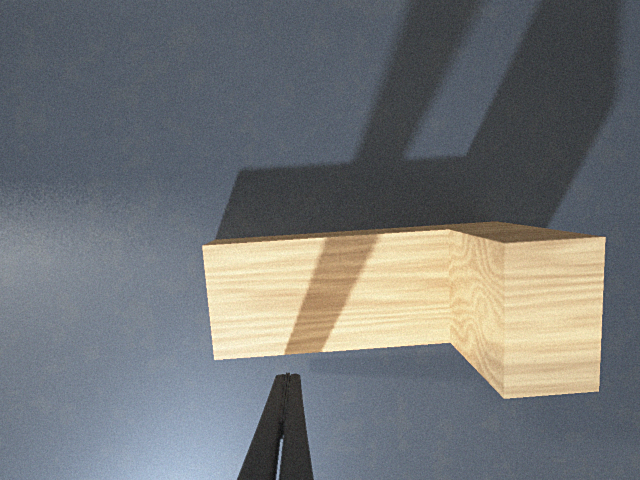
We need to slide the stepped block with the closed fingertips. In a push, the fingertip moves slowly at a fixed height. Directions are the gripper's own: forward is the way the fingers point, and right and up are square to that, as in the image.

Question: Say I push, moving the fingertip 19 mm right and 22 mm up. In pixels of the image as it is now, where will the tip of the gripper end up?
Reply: (336, 323)

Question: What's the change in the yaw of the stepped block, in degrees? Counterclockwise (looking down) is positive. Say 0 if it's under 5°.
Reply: -11
